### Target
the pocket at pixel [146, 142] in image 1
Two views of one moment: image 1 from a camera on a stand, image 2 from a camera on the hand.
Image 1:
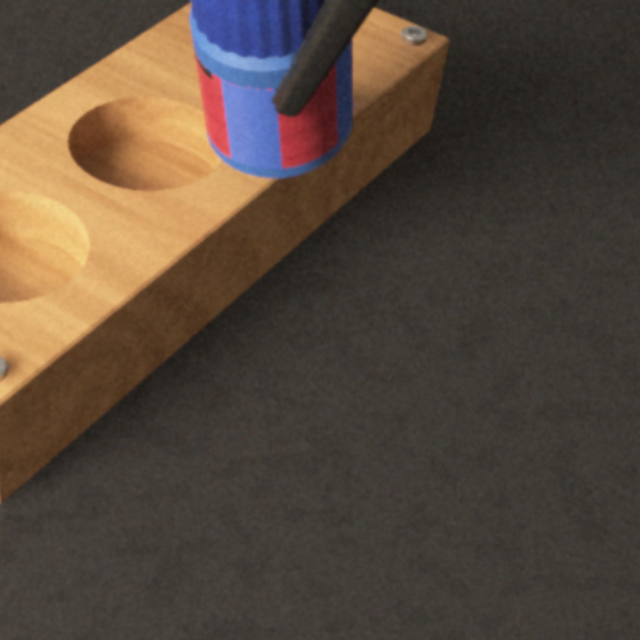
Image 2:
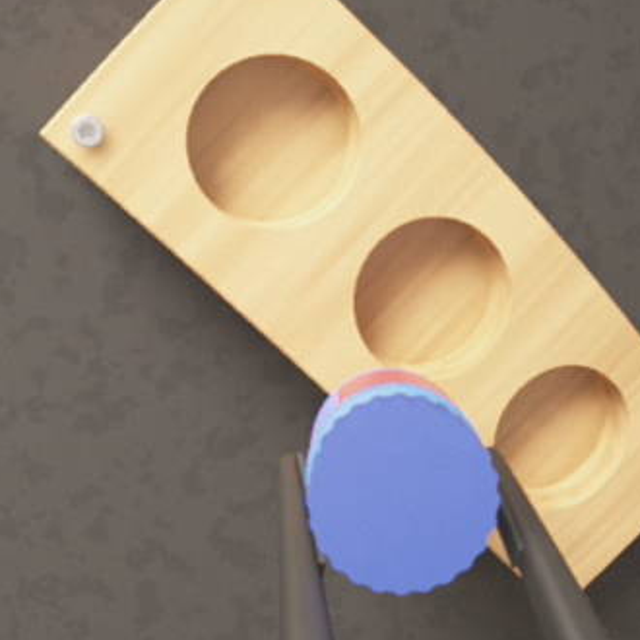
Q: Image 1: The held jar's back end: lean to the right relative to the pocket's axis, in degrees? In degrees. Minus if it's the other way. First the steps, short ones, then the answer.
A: Leading end at (279, 128)
20 mm back along its center line: (272, 45)
If it were straight, that would be at (292, 26)
The difference has a component of 18.6 px to the left
At about 6.13 px/mm, that's 18.6 / 6.13 = 3.0 mm
Its back end leans asin(3.0 / 20) = 9° that way, so its leading end points to the right
Answer: -9

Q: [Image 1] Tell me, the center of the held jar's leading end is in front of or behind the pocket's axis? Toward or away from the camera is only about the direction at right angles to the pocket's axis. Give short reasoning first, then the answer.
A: Image 1: leading end at (279, 128), pocket at (146, 142)
Image 2: leading end at (388, 442), pocket at (434, 299)
Let g be the gap along the axis, d the offset away from image 1's camera, and s the offset to the right in image 1
s ≈ 23.6 mm
In image 1 it looks 3.3 mm out along the axis: 0.81 g + 0.58 d - 0.03 s = 3.3
In image 2 it looks 7.6 mm out along the axis: 0.37 g + 0.85 d + 0.38 s = 7.6
Solving: g = 8.9 mm, d = -5.5 mm
Answer: in front

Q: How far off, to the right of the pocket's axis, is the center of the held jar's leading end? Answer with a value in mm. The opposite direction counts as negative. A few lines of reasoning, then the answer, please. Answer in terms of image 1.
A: Leading end at (279, 128), pocket at (146, 142)
Gap along the axis ≈ 9.1 mm
Pushed straight in, it lands at (274, 170)
Its miss has a component of 129.8 px to the right
Scale that way ≈ 5.49 px/mm
Offset = 129.8 / 5.49 = 23.6 mm
Answer: 23.6

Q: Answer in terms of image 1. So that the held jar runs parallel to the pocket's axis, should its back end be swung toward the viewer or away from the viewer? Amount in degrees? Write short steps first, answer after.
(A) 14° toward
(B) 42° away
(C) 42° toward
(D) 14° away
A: If it were straight, the held jar would be seen about 55° from end-on
It's seen about 41° from end-on
Its back end leans 55 - 41 = 14° toward the viewer, so its leading end points away from the viewer
Answer: D
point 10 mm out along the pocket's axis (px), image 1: (148, 95)
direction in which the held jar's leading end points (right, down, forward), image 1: [0.15, 0.50, 0.86]
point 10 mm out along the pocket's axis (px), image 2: (452, 312)
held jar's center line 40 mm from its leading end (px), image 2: (403, 498)
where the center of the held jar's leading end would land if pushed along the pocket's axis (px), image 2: (375, 424)
